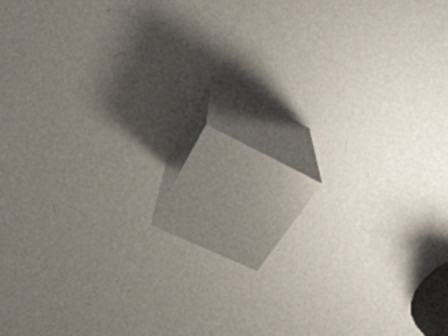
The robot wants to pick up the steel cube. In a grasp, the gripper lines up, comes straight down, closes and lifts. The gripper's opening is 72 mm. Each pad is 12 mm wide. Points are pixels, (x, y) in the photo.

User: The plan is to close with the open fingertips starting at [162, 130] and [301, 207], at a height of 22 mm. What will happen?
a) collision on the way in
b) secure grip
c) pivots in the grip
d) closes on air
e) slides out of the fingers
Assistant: b
